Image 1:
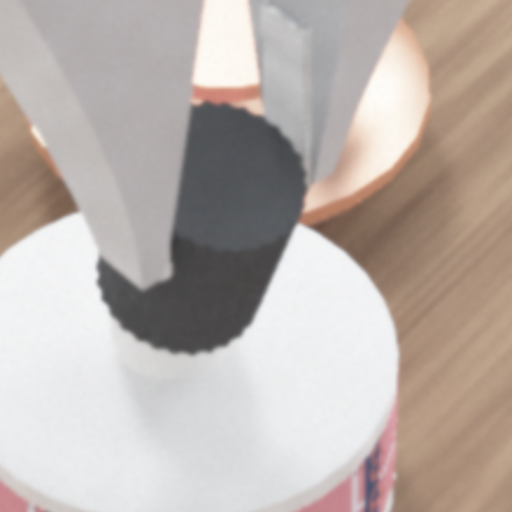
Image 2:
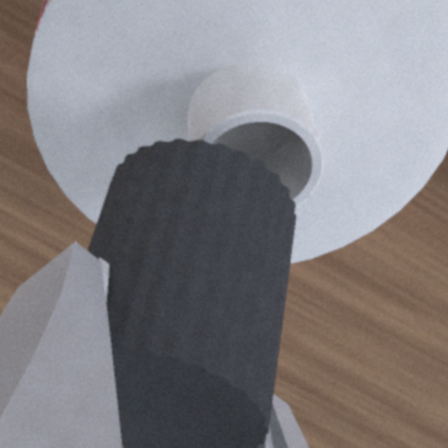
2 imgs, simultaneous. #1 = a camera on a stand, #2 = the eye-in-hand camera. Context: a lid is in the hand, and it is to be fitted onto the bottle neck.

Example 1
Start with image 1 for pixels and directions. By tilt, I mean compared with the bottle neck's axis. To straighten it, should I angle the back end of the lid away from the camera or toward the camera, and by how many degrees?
Away from the camera, 14 degrees
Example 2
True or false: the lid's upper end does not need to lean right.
true
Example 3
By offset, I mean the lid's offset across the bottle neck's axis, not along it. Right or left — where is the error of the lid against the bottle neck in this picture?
Right
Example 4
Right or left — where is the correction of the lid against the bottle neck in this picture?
Left
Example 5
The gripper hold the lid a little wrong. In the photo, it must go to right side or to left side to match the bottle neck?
Left side
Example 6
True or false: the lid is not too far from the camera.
True
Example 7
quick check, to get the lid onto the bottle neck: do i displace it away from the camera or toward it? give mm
away from the camera, 6.7 mm
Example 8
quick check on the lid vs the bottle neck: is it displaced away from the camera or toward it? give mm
toward the camera, 6.7 mm
